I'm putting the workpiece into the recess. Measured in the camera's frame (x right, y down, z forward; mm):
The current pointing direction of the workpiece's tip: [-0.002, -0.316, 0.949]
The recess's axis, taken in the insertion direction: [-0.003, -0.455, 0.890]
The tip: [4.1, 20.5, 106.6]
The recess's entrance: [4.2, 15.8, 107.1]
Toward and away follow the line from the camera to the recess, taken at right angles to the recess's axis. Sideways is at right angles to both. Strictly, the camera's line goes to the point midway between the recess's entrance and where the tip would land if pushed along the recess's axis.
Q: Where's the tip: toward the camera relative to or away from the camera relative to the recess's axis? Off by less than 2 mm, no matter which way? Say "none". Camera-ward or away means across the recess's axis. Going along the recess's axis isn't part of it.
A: away
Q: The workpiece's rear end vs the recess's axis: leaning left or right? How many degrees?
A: right, 1 degree
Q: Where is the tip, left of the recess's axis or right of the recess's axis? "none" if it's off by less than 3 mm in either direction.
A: none
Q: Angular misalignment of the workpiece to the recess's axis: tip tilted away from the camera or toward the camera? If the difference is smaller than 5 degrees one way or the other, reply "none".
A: away
